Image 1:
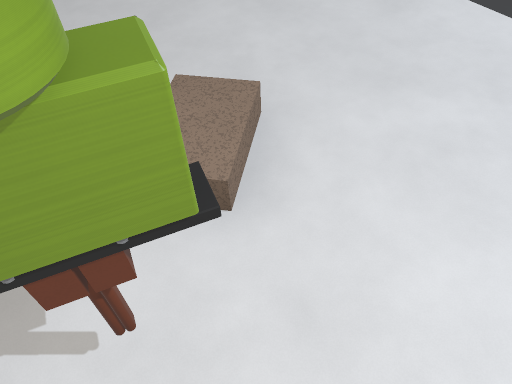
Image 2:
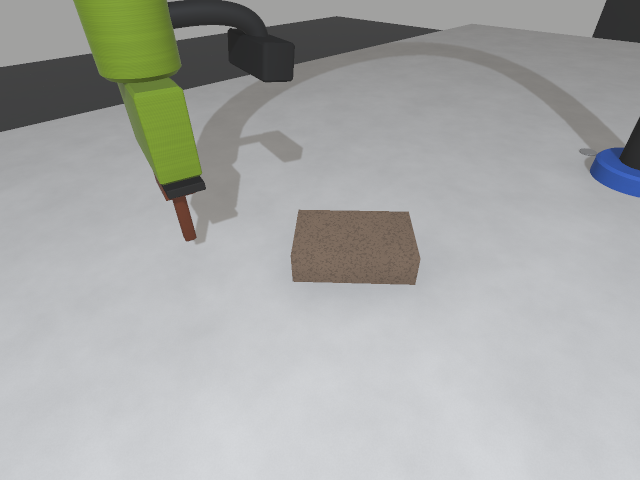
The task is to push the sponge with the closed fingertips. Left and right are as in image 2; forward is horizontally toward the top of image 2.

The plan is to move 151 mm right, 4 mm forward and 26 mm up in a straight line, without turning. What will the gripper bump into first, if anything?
Nothing
